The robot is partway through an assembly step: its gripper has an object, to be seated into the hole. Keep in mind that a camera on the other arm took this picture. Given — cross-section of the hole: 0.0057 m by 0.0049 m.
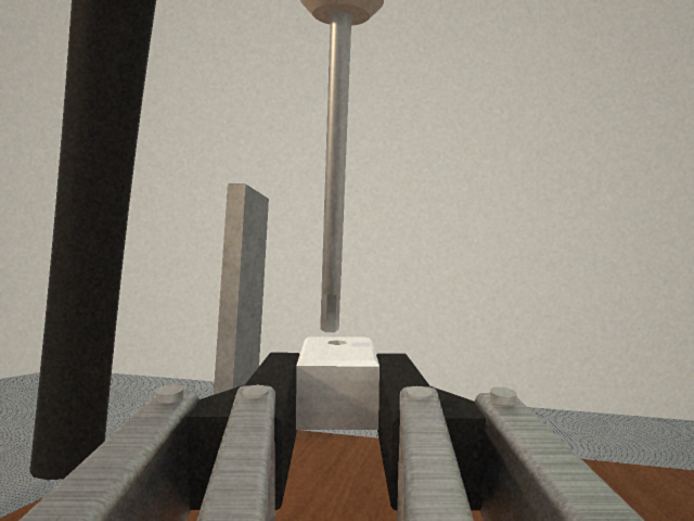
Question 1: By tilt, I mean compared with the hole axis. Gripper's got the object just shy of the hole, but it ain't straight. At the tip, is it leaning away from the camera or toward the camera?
Away
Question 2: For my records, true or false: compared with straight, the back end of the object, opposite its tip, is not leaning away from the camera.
True
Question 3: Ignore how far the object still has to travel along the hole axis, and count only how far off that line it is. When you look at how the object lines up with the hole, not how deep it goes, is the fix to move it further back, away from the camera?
Yes
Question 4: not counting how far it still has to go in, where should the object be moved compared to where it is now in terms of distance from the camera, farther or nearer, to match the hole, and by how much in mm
farther, 3.5 mm
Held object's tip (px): x=329, y=330
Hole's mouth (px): x=337, y=342
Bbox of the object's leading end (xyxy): [320, 327, 338, 333]
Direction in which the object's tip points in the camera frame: [-0.04, 0.98, 0.17]
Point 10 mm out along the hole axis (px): x=337, y=305
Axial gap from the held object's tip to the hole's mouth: 4.1 mm
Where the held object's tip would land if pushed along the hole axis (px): x=329, y=346
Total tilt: 6 degrees
